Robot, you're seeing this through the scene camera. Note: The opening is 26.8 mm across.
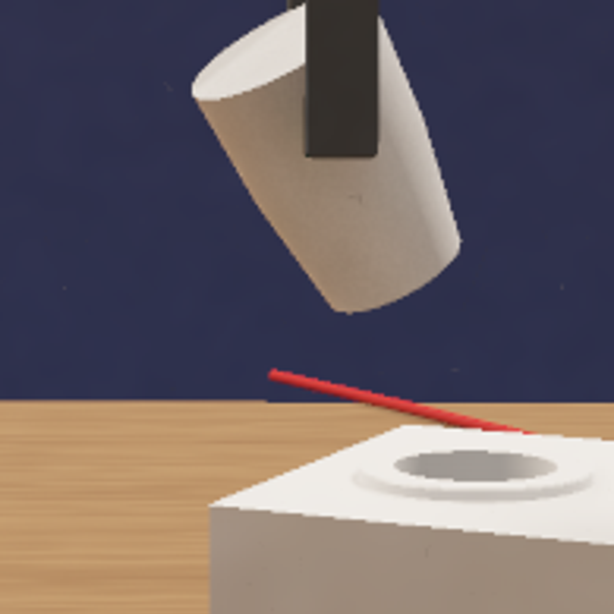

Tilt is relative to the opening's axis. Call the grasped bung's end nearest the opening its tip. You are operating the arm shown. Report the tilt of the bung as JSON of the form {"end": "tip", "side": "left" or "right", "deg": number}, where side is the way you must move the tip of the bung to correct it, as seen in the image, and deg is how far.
{"end": "tip", "side": "left", "deg": 25}

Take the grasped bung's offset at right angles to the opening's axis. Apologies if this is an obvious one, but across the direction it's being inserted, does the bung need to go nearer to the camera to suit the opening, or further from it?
further

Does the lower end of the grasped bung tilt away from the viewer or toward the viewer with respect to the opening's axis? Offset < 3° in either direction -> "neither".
away

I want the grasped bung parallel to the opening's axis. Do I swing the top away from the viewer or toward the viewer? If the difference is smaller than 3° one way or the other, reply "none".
away

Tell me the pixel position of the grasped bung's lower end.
x=394, y=271

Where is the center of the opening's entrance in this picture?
x=475, y=465

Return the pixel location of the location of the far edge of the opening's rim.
x=474, y=450

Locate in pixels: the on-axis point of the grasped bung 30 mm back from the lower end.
x=304, y=91

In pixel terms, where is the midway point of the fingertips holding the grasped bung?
x=330, y=149

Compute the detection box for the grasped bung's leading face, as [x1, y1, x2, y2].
[329, 230, 460, 312]

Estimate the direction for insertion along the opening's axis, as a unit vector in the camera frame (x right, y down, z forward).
[0.01, 0.96, 0.28]

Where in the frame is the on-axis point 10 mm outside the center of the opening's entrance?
x=477, y=404

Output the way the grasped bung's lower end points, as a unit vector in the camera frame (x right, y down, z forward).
[0.46, 0.76, 0.47]

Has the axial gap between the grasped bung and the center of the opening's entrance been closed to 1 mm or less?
no

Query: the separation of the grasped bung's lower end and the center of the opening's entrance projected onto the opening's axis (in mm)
35 mm

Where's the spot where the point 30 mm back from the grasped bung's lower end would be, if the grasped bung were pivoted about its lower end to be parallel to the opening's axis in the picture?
x=397, y=59

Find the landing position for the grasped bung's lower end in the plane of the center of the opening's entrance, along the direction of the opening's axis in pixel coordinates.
x=390, y=503

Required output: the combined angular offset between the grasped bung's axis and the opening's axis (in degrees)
31°
